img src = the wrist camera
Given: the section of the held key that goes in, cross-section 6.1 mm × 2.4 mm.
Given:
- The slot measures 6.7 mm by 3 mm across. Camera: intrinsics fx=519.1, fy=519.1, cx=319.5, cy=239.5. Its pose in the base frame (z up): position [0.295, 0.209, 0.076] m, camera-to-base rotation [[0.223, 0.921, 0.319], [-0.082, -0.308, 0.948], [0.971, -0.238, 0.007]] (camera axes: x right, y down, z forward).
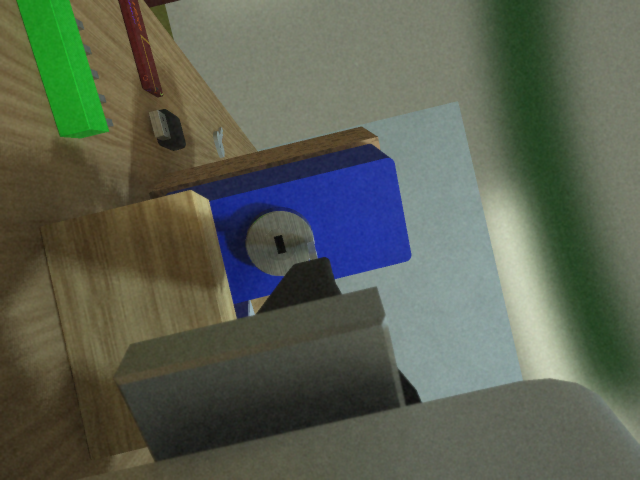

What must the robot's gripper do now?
Swing the held key's rear end 7.0° towards the camera, pivoting on its tip. Shift the held key 10.7 mm left. Then guide it straight in.

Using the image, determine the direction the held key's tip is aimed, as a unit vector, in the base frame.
[-0.12, 0.99, 0.00]

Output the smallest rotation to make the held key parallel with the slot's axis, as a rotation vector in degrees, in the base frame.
[0, 0, -7]

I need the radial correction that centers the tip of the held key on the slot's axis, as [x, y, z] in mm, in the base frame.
[-1.7, 0.0, -10.6]

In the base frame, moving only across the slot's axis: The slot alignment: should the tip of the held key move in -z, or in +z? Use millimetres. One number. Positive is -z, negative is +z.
10.6

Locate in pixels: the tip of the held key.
(310, 244)

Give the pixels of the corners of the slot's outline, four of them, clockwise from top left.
(273, 236), (281, 234), (286, 252), (278, 254)

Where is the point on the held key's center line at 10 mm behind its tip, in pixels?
(313, 257)

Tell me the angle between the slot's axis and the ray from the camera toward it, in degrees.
18.4

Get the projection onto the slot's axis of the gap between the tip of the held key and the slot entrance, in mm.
2.5

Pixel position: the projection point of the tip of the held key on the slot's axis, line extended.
(280, 246)

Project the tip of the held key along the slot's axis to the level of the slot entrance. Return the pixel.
(310, 241)
